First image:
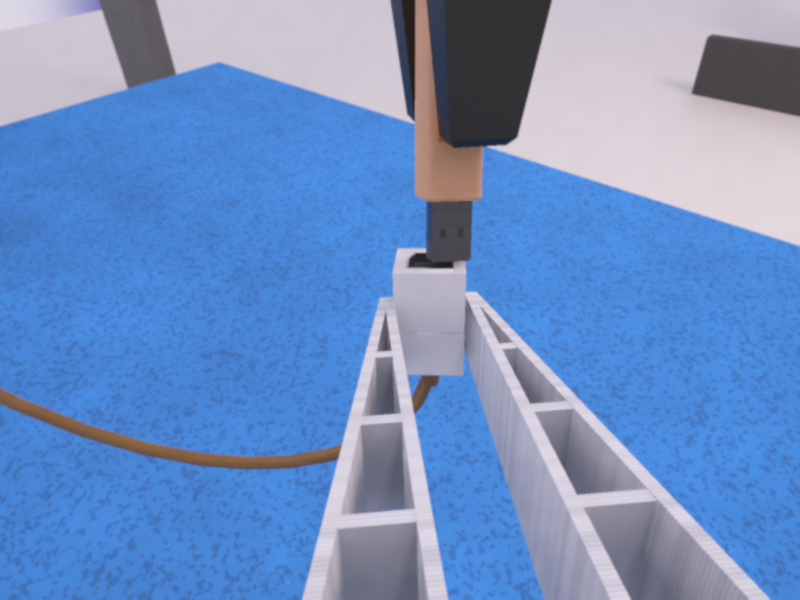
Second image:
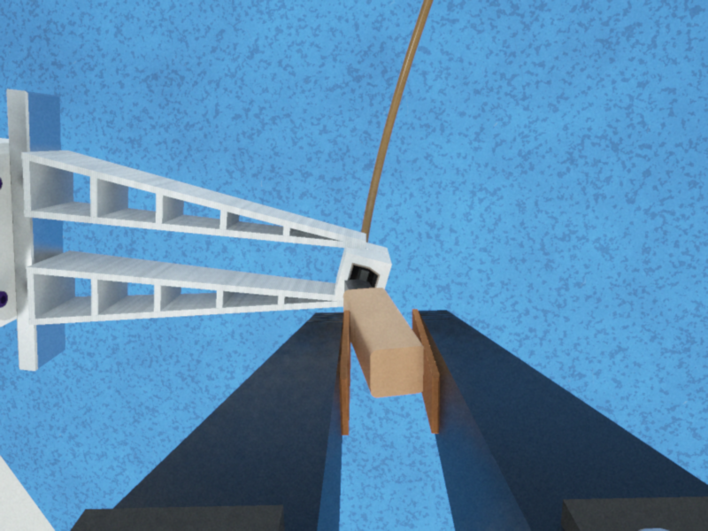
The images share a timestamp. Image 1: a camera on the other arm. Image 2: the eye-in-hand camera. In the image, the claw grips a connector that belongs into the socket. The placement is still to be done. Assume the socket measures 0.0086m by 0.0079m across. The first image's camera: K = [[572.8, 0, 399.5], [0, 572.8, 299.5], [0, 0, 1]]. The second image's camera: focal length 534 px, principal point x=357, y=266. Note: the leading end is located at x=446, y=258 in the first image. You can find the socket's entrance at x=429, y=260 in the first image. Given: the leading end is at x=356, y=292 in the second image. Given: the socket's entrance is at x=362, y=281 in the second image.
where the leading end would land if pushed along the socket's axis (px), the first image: x=445, y=262
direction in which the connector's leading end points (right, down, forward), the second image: [-0.17, -0.29, 0.94]
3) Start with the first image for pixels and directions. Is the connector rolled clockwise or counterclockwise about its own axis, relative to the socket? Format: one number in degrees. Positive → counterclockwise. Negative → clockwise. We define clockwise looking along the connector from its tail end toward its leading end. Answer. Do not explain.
16.2
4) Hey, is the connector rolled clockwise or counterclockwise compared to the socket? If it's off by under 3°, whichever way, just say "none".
counterclockwise
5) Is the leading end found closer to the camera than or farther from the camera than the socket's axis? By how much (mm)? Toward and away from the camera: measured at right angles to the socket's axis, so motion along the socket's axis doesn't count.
1 mm closer
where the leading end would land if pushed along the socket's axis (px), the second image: x=356, y=291
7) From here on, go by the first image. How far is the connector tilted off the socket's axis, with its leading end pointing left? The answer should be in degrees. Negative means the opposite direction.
0.5
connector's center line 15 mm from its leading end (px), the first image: x=447, y=183
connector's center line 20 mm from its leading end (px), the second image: x=370, y=318
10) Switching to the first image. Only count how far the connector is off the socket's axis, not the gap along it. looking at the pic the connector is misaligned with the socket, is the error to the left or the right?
to the right
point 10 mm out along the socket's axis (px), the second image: x=363, y=291
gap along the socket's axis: 1 mm
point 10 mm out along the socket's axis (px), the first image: x=429, y=213
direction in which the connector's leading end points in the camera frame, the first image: [0.00, 0.96, 0.27]
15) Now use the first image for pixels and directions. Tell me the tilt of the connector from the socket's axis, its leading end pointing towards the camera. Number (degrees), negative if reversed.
10.2
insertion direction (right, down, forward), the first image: [0.02, 0.90, 0.44]
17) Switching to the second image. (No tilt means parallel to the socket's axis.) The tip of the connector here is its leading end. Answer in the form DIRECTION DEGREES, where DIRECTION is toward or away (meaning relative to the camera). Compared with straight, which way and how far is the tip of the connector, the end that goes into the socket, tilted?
toward 3.4
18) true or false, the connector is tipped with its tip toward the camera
true
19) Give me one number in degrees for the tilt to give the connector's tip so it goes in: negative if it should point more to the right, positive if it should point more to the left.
-9.6°
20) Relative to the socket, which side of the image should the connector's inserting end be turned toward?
Right
